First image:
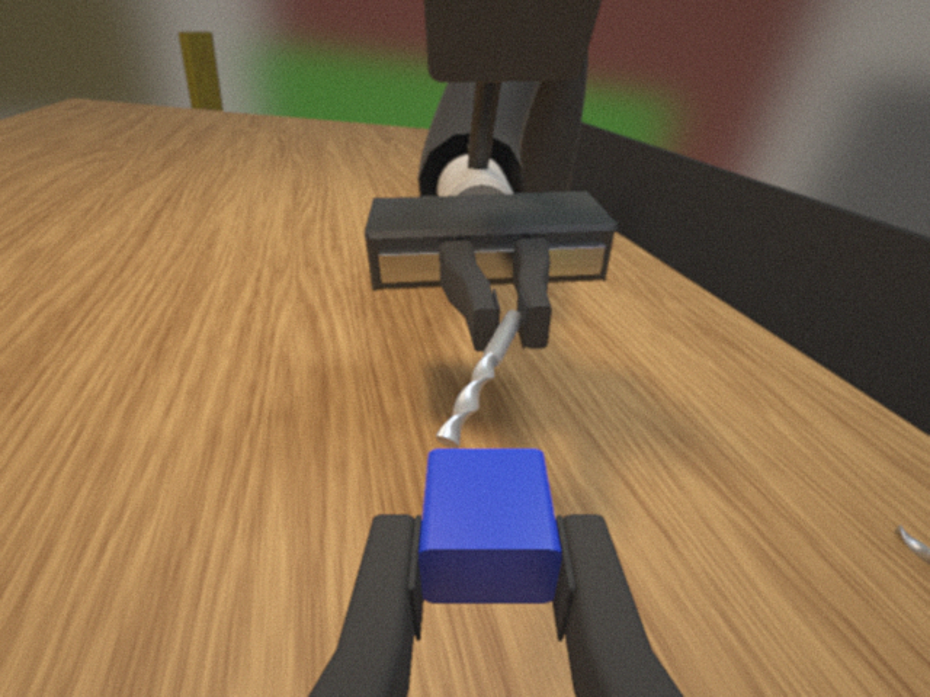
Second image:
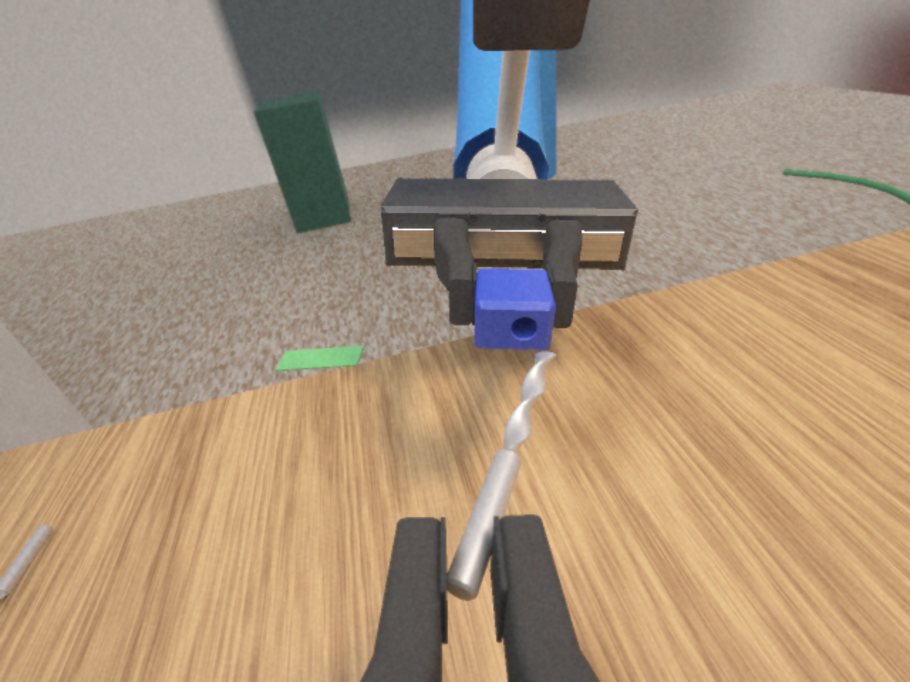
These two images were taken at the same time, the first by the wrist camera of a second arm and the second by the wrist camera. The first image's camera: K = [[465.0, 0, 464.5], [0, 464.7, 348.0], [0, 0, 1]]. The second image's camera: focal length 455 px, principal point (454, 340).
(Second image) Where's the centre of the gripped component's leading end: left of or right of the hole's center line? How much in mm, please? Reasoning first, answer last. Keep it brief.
Leading end at (545, 355), hole at (524, 328)
Gap along the axis ≈ 12.0 mm
Pushed straight in, it lands at (542, 335)
Its miss has a component of 16.7 px right
Scale that way ≈ 2.86 px/mm
Offset = 16.7 / 2.86 = 5.8 mm
Answer: right, 5.8 mm
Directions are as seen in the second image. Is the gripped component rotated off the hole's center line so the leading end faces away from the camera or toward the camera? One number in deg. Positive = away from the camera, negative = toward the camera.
0
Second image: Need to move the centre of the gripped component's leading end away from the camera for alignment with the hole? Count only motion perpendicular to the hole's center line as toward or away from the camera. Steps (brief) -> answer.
The second image: leading end at (545, 355), hole at (524, 328)
The first image: leading end at (447, 442), hole at (471, 469)
Let g be the gap along the axis, d the offset away from the second image's camera, and s the offset to the right in the second image
s ≈ 5.8 mm
In the second image it looks 9.7 mm out along the axis: 0.54 g + 0.84 d - 0.03 s = 9.7
In the first image it looks 7.4 mm out along the axis: 0.76 g - 0.64 d + 0.14 s = 7.4
Solving: g = 12.0 mm, d = 4.0 mm
Answer: no
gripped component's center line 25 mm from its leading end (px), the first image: (474, 391)
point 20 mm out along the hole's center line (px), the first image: (470, 415)
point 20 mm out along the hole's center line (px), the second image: (528, 362)
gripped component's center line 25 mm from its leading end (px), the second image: (526, 406)
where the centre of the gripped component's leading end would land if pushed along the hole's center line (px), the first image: (445, 476)
